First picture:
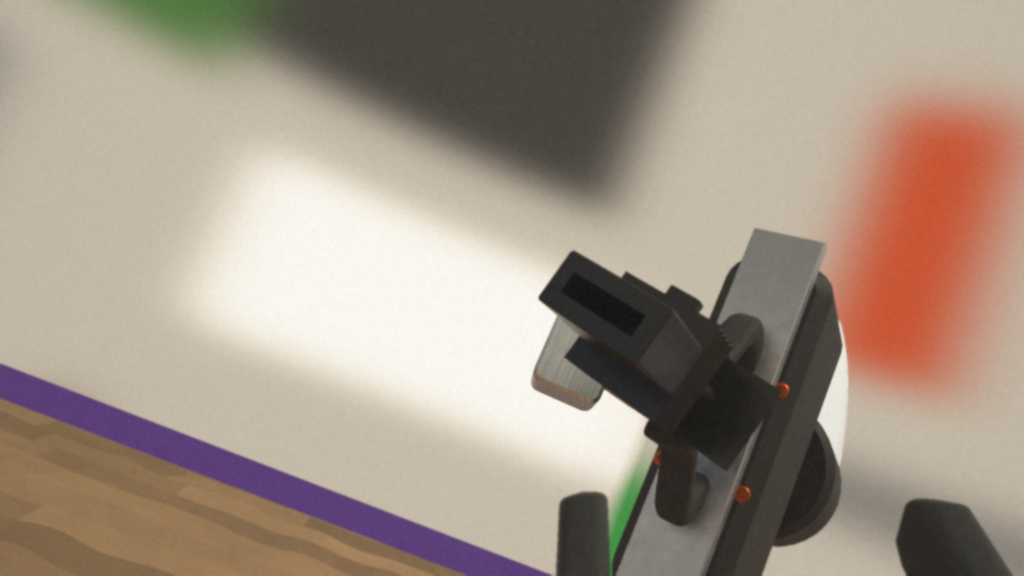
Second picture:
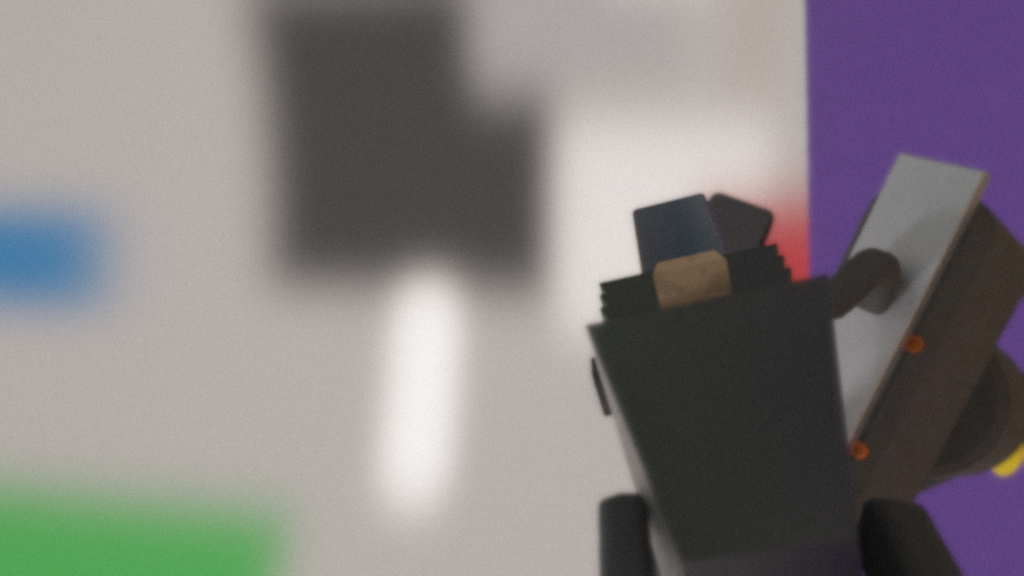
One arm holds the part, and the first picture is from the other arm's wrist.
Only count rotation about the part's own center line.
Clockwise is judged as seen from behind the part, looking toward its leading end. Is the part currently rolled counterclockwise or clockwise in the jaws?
Counterclockwise
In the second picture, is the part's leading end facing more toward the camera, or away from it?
Away
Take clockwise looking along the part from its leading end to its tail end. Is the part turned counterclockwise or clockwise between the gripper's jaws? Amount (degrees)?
Clockwise, 13°
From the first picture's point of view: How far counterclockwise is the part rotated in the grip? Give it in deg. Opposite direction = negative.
-13
